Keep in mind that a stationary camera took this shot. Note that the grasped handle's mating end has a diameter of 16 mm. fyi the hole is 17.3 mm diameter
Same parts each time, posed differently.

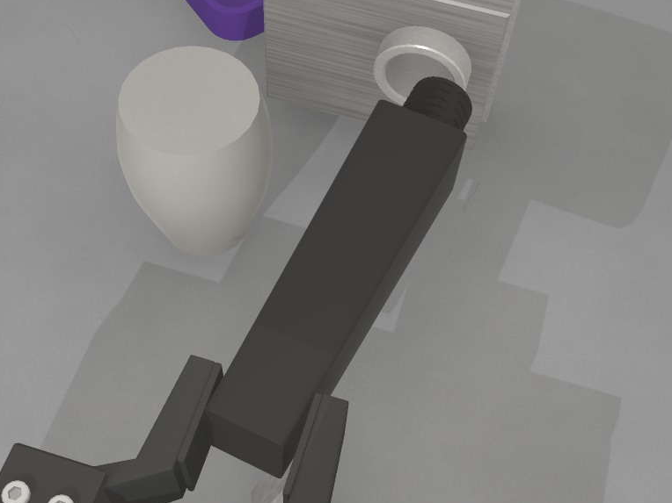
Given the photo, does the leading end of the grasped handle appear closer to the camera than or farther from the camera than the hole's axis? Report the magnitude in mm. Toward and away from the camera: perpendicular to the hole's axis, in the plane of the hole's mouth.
1.0 mm farther

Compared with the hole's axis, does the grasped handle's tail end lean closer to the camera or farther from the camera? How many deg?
4° closer
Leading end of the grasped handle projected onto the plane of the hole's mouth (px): [445, 91]
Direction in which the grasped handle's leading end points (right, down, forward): [0.43, -0.72, 0.54]

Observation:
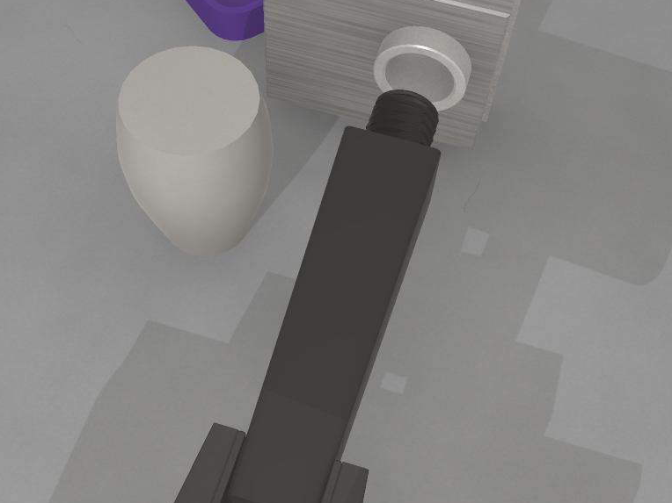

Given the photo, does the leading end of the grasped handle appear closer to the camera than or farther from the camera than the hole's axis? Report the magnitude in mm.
2.1 mm closer

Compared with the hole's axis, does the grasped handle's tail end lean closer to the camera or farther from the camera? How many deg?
0°
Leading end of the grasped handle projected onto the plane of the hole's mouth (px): [419, 74]
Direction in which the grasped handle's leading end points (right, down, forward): [0.29, -0.82, 0.50]

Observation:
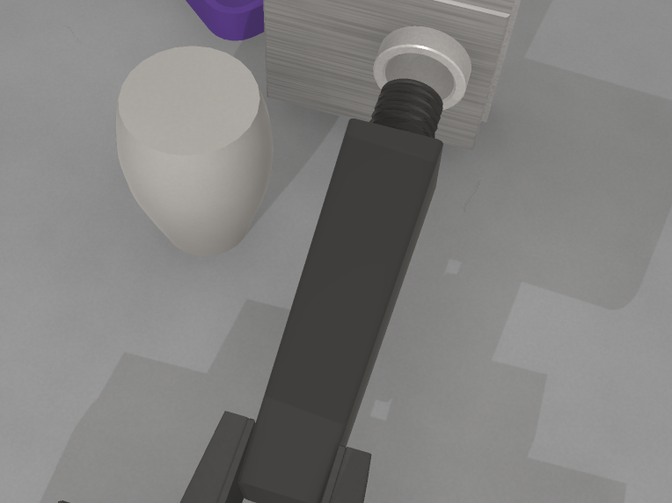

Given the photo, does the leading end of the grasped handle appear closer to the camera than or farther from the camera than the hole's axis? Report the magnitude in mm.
0.6 mm closer

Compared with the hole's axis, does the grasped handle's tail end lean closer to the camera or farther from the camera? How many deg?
4° farther
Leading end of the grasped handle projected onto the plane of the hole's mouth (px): [418, 78]
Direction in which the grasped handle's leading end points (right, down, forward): [0.29, -0.85, 0.43]

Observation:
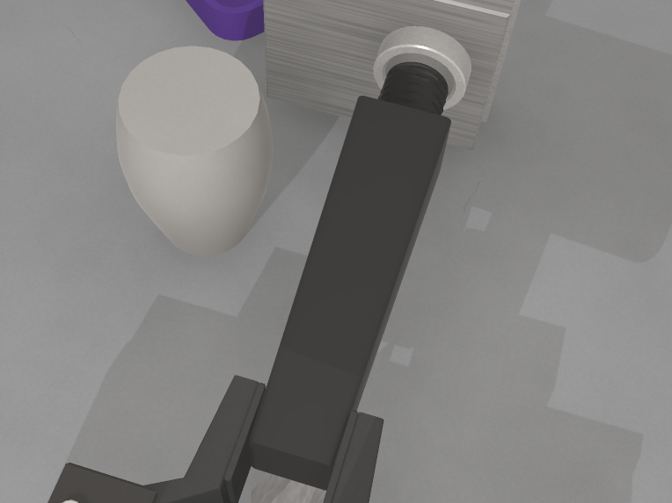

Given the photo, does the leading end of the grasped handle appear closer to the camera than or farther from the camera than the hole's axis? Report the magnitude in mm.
0.0 mm

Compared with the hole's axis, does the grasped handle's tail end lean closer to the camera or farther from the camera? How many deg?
0°
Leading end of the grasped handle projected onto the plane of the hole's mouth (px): [418, 80]
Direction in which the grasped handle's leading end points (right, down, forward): [0.29, -0.82, 0.50]

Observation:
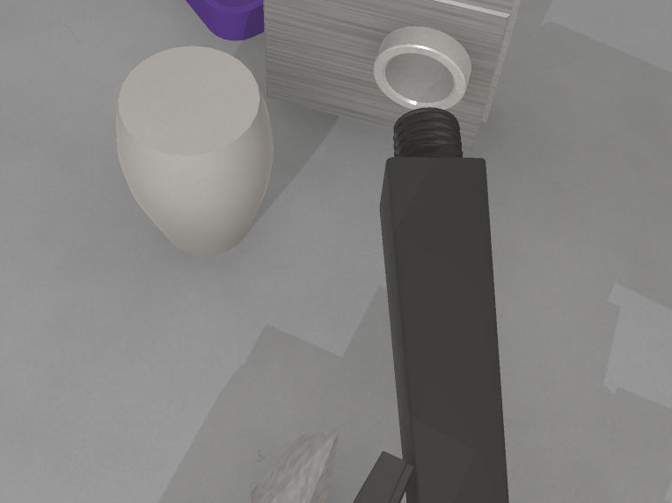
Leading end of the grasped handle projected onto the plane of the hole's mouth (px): [438, 85]
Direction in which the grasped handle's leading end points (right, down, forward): [-0.01, -0.86, 0.51]

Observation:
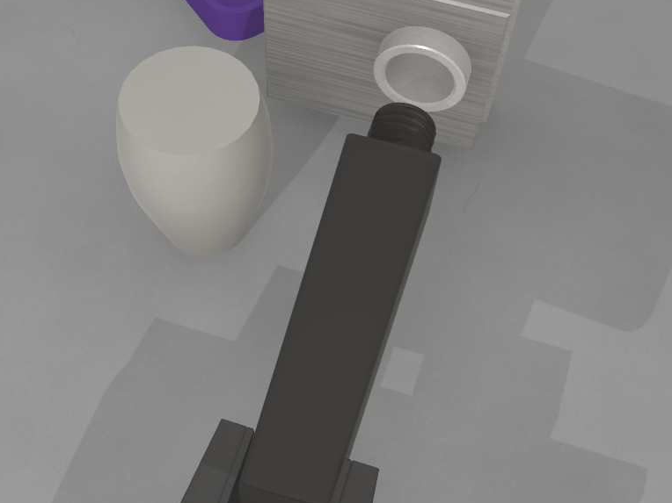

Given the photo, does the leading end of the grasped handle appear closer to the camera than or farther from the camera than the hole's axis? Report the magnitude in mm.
3.3 mm farther

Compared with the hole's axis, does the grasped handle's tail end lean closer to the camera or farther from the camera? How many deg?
6° closer
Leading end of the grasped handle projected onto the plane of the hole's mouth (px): [416, 89]
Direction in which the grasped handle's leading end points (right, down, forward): [0.26, -0.77, 0.58]

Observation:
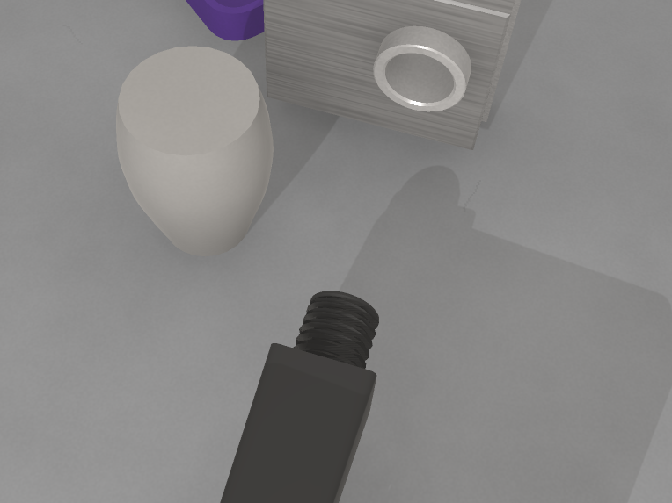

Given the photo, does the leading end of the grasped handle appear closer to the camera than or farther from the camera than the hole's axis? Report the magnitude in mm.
4.7 mm farther

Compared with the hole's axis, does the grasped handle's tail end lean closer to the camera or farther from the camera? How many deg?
0°
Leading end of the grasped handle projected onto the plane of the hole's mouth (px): [416, 93]
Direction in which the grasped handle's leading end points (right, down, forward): [0.29, -0.82, 0.50]

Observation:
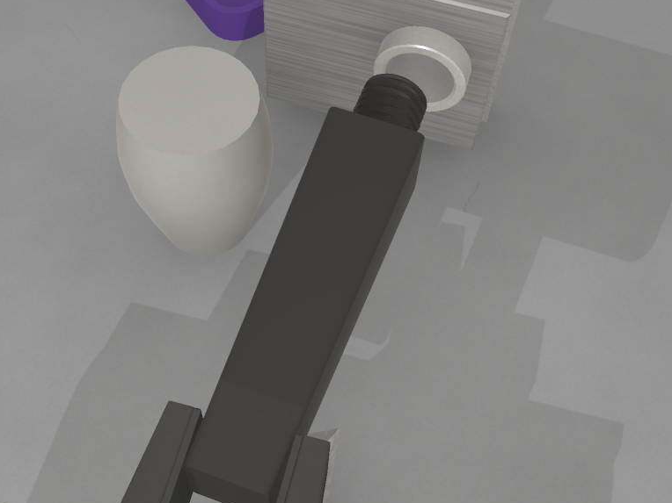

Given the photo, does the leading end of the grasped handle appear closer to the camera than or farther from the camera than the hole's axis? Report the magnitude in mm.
4.8 mm closer

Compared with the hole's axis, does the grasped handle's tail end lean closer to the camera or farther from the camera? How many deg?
0°
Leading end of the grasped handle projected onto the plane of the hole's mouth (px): [407, 62]
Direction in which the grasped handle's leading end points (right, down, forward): [0.34, -0.80, 0.50]
